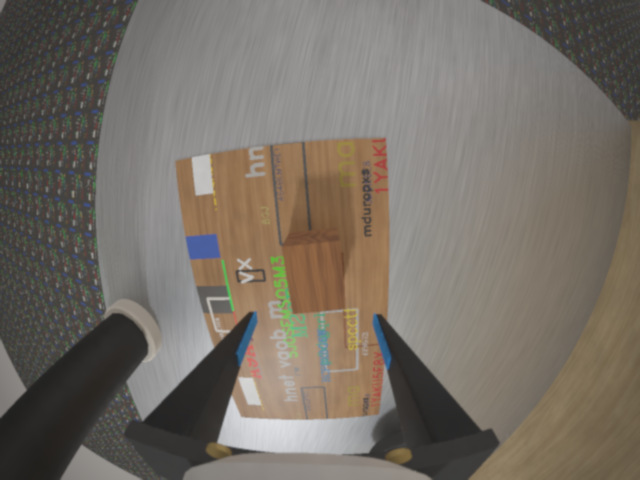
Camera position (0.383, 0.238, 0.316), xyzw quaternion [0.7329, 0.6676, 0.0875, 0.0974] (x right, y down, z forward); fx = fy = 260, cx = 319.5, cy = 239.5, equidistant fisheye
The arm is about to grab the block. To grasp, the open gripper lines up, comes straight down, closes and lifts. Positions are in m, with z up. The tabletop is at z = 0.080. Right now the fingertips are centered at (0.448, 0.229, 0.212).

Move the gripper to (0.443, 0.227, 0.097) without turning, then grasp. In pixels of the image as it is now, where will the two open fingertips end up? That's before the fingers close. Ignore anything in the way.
(283, 242) and (346, 243)

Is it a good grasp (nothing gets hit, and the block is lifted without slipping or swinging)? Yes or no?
Yes
